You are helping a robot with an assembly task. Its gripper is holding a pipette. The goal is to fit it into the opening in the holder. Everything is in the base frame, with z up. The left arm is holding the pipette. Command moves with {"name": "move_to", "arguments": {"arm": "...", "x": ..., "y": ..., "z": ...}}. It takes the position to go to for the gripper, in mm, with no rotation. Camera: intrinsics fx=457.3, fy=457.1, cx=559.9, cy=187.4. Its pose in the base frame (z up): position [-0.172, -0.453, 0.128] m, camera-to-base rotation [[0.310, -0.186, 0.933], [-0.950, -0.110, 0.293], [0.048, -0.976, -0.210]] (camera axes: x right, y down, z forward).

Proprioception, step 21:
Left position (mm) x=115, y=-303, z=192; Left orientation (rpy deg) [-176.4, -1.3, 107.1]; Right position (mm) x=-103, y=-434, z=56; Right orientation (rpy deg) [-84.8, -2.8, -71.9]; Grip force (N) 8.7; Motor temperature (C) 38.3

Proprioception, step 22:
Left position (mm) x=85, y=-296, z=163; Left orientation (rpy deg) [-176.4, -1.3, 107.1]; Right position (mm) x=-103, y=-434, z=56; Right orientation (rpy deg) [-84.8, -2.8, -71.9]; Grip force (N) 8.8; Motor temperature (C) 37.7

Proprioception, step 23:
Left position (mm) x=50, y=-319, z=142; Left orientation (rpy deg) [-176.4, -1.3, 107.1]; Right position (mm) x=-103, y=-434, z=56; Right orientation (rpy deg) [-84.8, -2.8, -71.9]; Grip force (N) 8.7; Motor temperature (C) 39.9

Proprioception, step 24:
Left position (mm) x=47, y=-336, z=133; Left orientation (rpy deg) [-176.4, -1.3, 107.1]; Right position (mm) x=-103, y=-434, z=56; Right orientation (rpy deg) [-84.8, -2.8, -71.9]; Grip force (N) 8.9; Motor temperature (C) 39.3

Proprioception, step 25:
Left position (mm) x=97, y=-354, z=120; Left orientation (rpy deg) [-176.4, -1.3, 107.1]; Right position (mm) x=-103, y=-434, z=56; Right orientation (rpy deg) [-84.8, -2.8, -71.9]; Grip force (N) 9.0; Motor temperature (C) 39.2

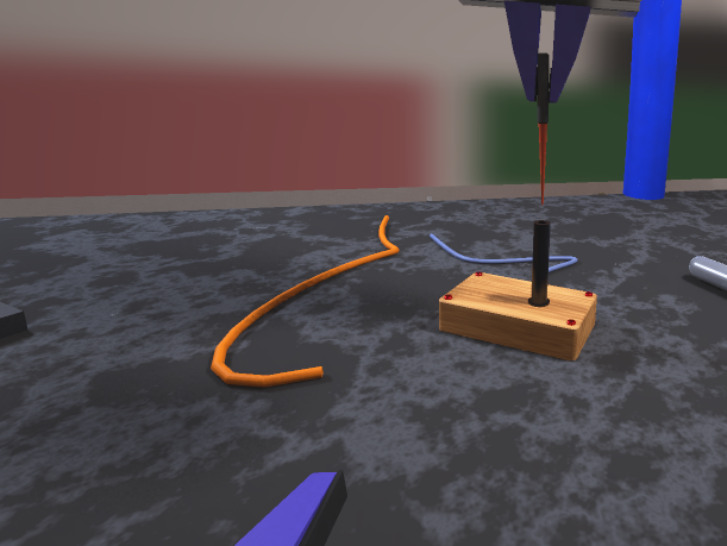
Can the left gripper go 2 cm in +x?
{"name": "move_to", "arguments": {"arm": "left", "x": 117, "y": -354, "z": 120}}
